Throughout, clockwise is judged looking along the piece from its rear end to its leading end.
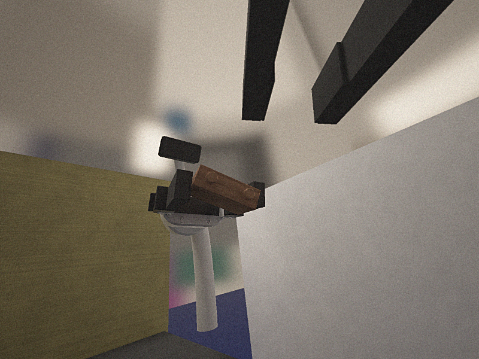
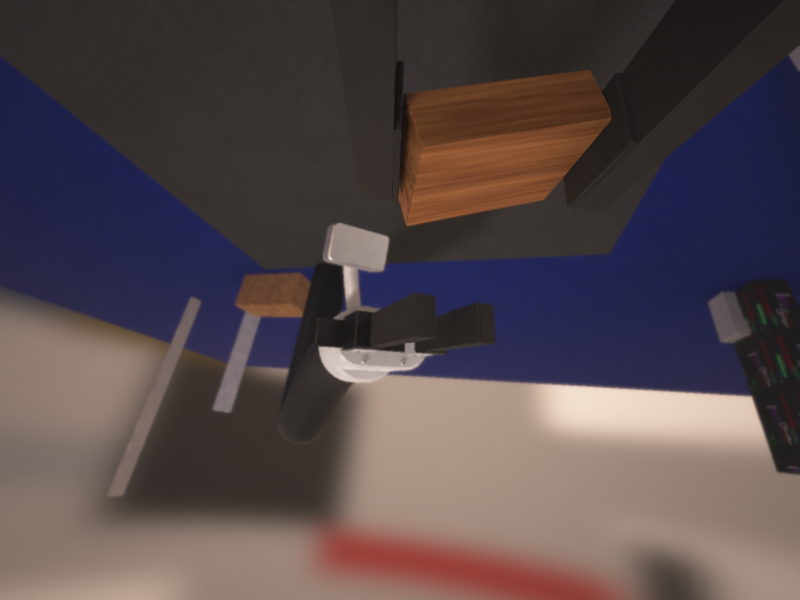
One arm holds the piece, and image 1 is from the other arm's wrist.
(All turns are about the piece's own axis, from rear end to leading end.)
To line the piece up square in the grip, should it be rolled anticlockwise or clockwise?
clockwise

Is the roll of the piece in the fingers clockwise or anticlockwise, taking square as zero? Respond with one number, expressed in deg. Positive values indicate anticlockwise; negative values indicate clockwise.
16
